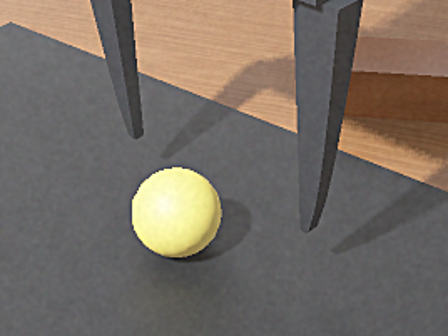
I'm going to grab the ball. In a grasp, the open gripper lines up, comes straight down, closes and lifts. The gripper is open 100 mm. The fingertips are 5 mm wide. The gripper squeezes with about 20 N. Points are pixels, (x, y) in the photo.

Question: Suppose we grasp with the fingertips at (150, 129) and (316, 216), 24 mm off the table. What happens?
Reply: The fingers miss it, and close on air.
